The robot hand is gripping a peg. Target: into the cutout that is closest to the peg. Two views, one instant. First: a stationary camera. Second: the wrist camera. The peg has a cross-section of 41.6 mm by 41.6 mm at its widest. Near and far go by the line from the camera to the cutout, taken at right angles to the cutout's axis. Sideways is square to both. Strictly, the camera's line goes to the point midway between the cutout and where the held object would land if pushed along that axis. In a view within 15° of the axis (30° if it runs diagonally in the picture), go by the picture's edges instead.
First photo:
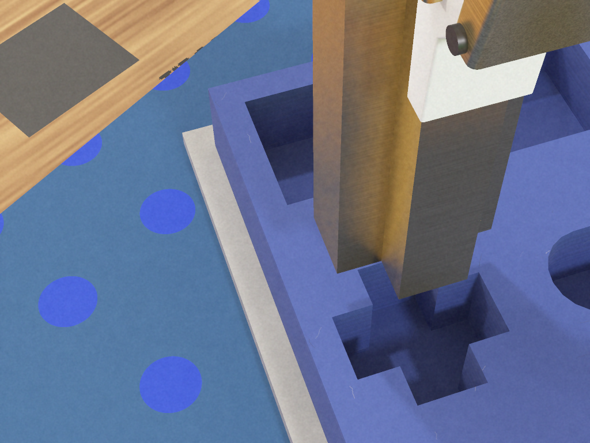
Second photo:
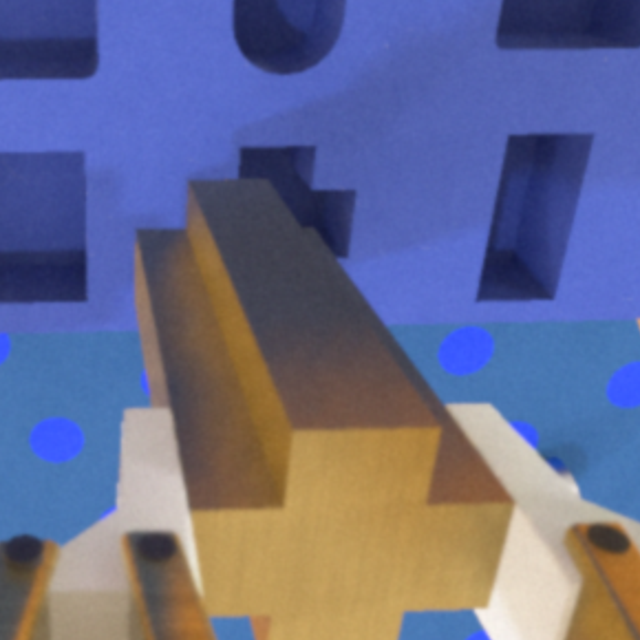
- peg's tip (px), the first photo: (401, 223)
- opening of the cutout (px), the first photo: (420, 324)
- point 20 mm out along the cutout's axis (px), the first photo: (426, 284)
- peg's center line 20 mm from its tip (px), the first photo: (407, 175)
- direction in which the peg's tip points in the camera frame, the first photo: [0.02, 0.57, 0.82]
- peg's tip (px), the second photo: (222, 263)
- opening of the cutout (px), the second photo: (271, 225)
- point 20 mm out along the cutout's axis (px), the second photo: (289, 255)
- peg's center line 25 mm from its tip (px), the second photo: (241, 310)
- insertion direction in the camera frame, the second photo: [-0.04, -0.42, 0.91]
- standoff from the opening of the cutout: 24 mm
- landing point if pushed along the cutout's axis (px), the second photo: (207, 227)
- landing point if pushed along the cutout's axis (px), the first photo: (395, 273)
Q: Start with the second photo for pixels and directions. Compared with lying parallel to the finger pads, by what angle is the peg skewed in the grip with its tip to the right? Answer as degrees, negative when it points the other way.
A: -1
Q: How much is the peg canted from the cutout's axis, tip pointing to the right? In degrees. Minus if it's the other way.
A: 0
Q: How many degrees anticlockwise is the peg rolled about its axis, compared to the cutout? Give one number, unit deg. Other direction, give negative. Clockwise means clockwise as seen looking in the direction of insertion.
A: -1
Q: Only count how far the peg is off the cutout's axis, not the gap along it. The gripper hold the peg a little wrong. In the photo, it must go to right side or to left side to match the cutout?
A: Right side
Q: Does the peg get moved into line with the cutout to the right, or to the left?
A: right
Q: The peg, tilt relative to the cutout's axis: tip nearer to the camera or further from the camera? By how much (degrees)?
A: 0 degrees
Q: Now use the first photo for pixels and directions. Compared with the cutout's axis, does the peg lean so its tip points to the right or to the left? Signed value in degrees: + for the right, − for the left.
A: 0
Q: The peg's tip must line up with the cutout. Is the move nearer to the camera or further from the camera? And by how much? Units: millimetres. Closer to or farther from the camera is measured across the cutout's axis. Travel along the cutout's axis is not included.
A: nearer, 15 mm
